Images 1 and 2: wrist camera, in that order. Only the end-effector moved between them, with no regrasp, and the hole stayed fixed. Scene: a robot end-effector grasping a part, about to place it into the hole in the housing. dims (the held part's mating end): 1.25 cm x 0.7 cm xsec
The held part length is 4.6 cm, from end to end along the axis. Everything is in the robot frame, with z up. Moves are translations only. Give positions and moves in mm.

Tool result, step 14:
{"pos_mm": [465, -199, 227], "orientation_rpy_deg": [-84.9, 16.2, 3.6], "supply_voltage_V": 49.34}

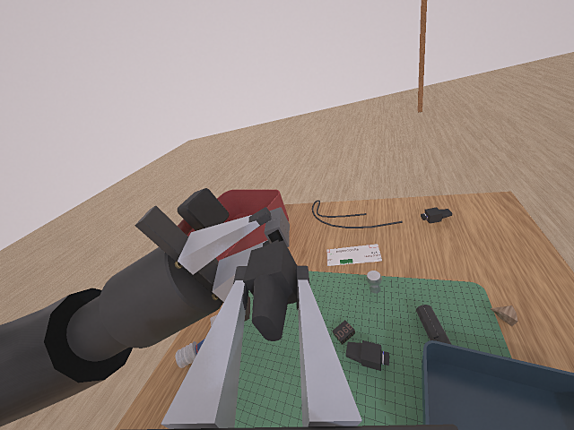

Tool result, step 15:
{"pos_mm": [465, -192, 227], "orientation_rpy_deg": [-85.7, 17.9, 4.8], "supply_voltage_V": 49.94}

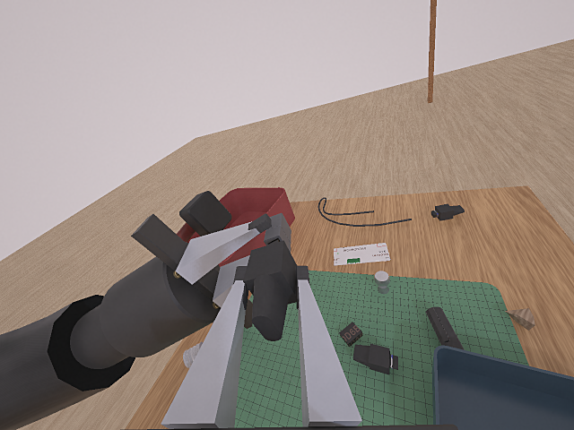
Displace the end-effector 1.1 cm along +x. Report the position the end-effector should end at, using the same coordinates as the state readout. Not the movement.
[476, -192, 227]
